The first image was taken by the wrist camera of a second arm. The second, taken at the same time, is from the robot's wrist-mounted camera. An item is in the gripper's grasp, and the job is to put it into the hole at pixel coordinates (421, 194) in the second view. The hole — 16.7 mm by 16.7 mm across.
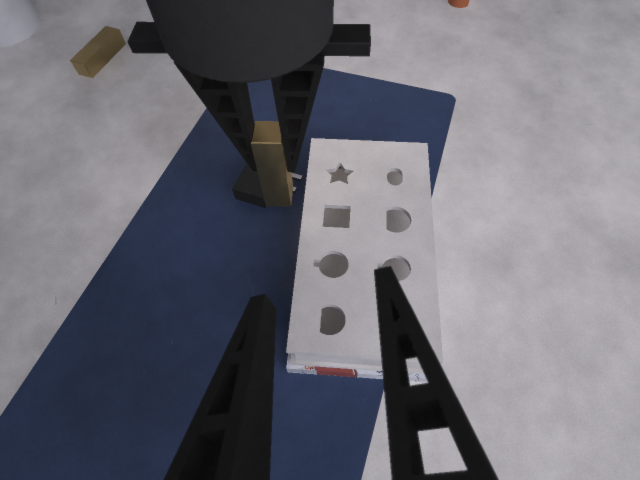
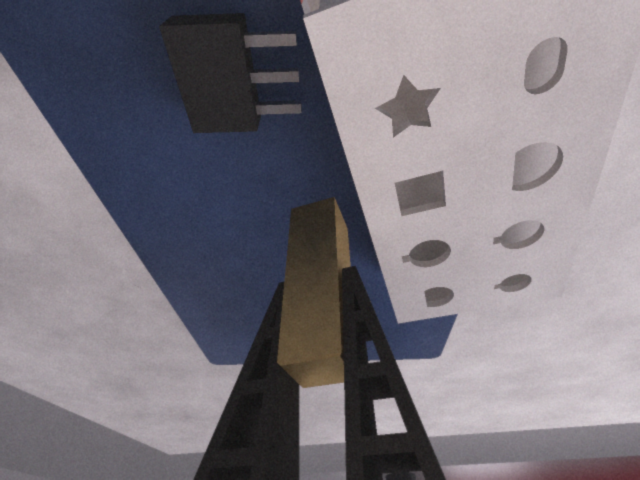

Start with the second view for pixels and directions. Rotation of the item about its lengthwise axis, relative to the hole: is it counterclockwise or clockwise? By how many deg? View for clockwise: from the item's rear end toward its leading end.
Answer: Counterclockwise, 1 degree

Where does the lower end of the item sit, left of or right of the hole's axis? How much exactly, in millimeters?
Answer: Left, 36.8 mm

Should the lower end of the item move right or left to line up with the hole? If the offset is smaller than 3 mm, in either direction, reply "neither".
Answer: Right
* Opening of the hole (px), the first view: (336, 216)
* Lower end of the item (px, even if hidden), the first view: (279, 196)
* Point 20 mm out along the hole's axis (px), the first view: (337, 197)
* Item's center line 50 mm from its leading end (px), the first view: (269, 140)
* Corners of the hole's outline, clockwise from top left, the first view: (324, 204), (350, 205), (349, 228), (322, 226)
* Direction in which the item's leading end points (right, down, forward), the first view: [0.02, 0.50, 0.87]
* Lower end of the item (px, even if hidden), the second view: (320, 217)
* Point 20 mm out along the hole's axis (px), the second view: (433, 233)
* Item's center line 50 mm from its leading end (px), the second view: (320, 349)
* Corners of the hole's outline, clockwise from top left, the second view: (394, 182), (443, 170), (446, 206), (401, 216)
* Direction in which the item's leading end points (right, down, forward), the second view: [0.00, -0.72, 0.70]
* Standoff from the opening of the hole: 7.7 mm
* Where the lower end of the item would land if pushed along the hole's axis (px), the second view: (320, 204)
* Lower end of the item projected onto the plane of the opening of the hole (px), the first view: (281, 203)

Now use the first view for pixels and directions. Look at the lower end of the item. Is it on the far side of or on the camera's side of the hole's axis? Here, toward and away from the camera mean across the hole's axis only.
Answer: Far side

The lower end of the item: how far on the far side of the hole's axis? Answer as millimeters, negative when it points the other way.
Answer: +13.0
